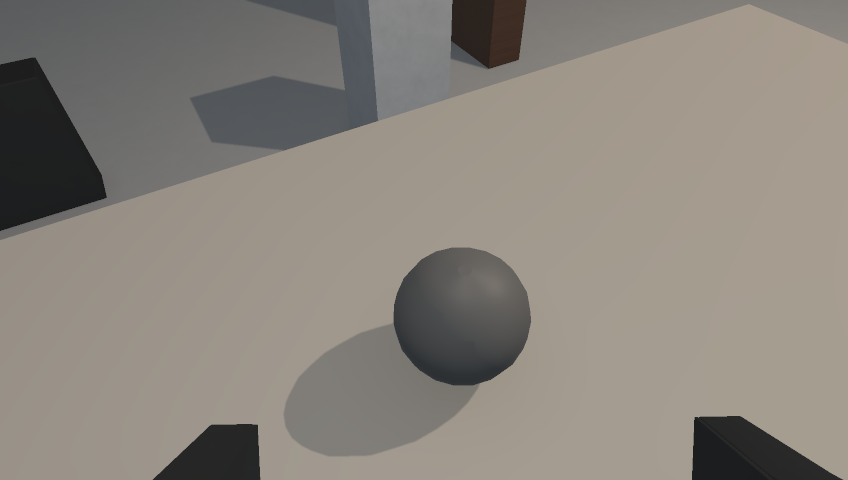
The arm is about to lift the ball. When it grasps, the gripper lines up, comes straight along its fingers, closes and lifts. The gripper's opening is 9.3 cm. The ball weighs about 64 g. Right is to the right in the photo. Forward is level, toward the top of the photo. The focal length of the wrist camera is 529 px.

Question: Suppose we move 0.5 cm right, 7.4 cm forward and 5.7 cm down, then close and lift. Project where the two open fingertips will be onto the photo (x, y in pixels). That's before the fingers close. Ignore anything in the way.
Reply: (347, 331) and (586, 328)

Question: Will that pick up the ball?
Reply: No.
